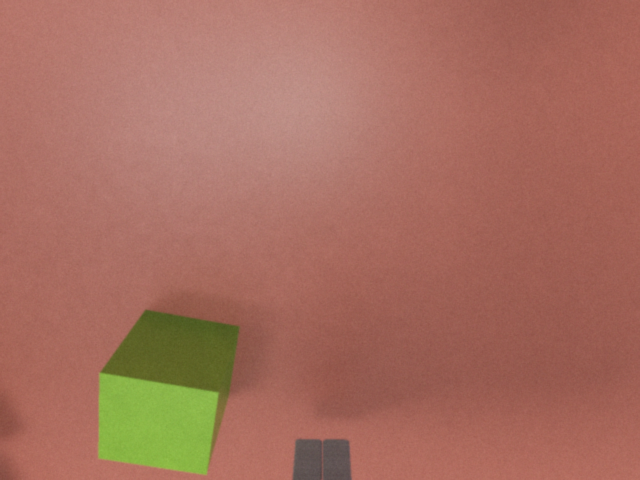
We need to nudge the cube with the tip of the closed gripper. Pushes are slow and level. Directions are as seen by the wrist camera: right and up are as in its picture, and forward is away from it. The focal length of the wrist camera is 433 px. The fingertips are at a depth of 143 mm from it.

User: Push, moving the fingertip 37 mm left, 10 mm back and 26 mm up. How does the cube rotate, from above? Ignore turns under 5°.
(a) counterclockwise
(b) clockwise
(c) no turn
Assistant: a

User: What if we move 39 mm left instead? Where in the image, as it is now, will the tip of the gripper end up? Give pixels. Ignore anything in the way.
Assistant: [204, 447]
